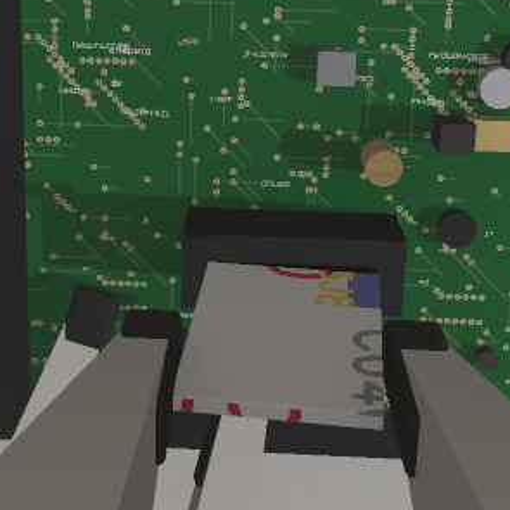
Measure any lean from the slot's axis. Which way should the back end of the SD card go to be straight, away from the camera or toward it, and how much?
Toward the camera, 7.9 degrees.
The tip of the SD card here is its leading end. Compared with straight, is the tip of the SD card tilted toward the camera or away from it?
The tip is tilted 7.9° toward the camera.
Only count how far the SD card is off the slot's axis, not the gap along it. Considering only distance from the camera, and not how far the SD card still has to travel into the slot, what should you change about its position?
Move it farther from the camera
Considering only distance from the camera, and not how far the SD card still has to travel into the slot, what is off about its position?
It is too close to the camera
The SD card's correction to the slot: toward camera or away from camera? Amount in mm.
Away from camera, 5 mm.
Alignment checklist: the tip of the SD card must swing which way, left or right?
left
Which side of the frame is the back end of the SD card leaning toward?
Left
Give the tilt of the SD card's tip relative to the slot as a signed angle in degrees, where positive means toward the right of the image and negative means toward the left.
+6.0°
